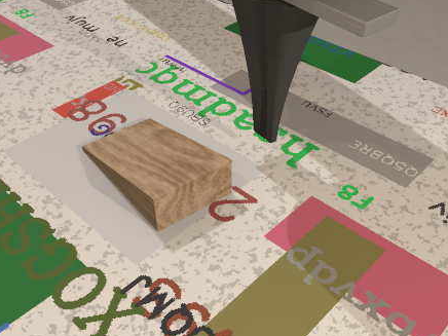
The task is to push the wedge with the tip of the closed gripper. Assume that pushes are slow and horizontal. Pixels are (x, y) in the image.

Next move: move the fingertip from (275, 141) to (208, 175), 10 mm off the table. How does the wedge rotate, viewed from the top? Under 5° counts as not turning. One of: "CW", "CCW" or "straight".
CW
